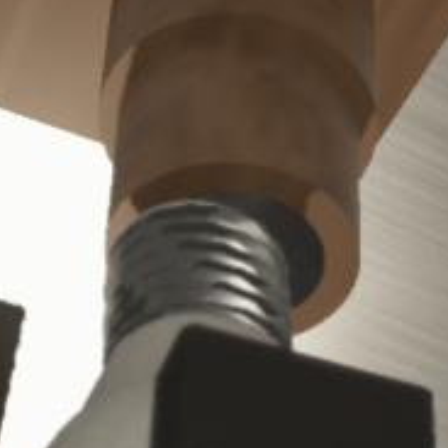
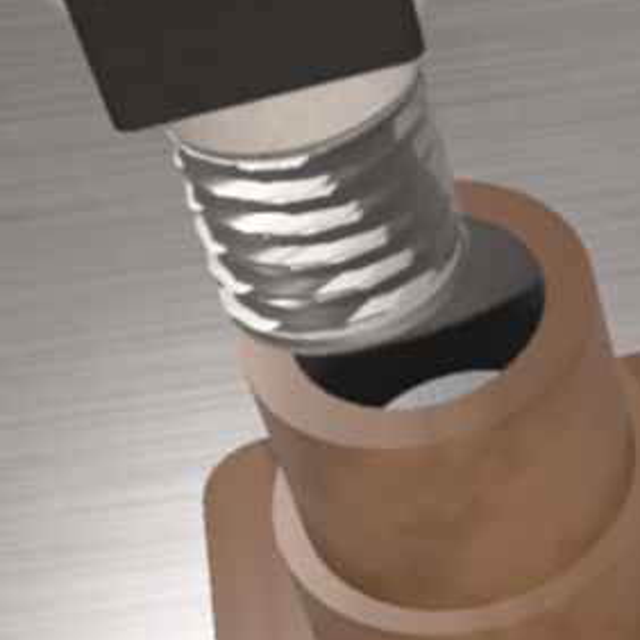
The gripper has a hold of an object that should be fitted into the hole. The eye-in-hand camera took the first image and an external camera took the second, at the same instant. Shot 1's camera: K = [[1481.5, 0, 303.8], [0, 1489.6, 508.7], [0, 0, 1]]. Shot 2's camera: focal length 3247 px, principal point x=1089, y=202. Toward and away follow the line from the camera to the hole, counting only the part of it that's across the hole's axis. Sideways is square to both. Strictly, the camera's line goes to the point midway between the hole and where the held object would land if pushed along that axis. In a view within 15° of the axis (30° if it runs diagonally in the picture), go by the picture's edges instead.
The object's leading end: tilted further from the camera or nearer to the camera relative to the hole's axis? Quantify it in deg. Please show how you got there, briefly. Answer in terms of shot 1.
If it were straight, the object would be seen about 46° from end-on
It's seen about 37° from end-on
Its rear end leans 46 - 37 = 9° nearer to the camera, so its leading end points further from the camera
=> Further, 9°

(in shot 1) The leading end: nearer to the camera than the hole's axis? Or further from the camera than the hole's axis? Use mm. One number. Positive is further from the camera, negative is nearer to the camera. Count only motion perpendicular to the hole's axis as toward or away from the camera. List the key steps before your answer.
Shot 1: leading end at x=196, y=271, hole at x=232, y=260
Shot 2: leading end at x=350, y=281, hole at x=417, y=309
Let g be the gap along the axis, d the offset away from shot 1's camera, and s the offset to the right in shot 1
s ≈ -3.3 mm
In shot 1 it looks 1.1 mm out along the axis: 0.72 g + 0.7 d + 0.01 s = 1.1
In shot 2 it looks 3.1 mm out along the axis: 0.69 g - 0.7 d + 0.17 s = 3.1
Solving: g = 3.4 mm, d = -1.9 mm
=> -1.9

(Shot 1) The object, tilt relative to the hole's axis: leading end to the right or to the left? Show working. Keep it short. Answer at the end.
Leading end at x=196, y=271
10 mm back along its center line: x=197, y=341
If it were straight, that would be at x=190, y=354
The difference has a component of 6.6 px to the right
At about 11.45 px/mm, that's 6.6 / 11.45 = 0.6 mm
Its rear end leans asin(0.6 / 10) = 3° that way, so its leading end points to the left
=> Left
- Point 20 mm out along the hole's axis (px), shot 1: x=224, y=429
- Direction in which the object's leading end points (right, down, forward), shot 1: [-0.07, -0.72, 0.69]
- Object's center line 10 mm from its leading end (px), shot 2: x=314, y=161
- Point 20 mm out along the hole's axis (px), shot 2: x=352, y=101
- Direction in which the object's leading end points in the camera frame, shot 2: [0.10, 0.79, 0.60]
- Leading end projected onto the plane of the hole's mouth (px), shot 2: x=361, y=314
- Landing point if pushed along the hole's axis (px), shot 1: x=197, y=244

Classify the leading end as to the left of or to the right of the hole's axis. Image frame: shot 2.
Left

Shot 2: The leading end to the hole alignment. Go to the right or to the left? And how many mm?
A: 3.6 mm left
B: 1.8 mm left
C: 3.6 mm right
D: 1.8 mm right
C

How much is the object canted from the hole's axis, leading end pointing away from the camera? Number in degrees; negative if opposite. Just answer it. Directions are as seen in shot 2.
-10

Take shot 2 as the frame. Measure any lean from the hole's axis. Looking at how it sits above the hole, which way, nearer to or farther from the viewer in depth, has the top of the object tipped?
Away from the viewer
